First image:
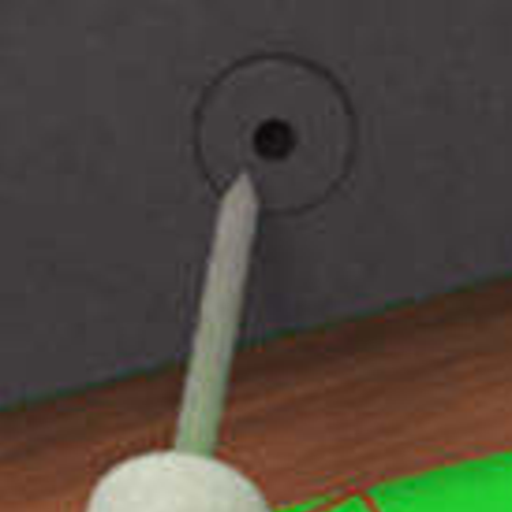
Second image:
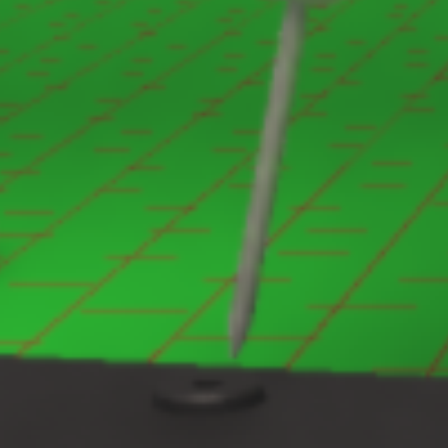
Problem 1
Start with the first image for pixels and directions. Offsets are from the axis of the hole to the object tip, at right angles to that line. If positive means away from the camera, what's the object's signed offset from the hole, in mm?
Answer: +1.5 mm

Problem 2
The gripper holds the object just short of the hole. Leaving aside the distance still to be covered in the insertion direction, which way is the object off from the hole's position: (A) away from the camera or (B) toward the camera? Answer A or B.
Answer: A

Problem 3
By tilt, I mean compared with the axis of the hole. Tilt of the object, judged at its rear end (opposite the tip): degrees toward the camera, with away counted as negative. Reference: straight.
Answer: -14°

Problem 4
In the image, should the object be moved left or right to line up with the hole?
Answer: Right

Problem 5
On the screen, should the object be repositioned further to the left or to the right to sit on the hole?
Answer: It should be repositioned further to the right.

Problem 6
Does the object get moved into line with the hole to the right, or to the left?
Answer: right

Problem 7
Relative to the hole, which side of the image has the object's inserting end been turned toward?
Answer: Right
